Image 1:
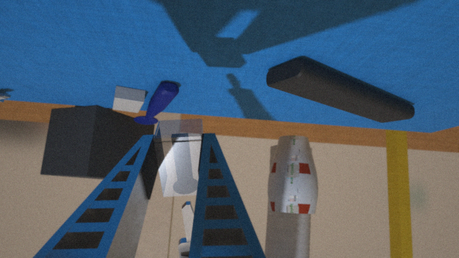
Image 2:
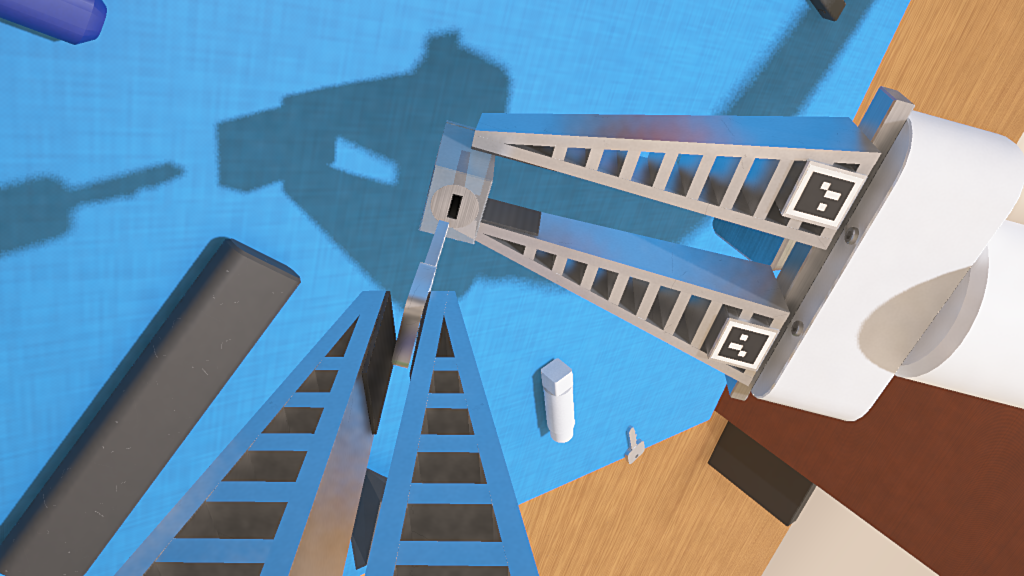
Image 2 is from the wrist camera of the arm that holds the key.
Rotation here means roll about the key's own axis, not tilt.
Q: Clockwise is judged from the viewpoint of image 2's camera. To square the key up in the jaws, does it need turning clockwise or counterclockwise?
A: counterclockwise
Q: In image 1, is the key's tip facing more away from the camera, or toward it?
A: toward
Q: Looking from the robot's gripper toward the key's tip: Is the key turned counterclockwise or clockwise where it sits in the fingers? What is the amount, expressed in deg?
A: 16° clockwise
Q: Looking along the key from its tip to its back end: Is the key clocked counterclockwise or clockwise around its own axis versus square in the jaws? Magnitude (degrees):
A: 16° counterclockwise
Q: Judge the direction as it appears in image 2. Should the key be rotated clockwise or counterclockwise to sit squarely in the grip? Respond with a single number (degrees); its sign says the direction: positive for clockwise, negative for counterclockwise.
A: -16
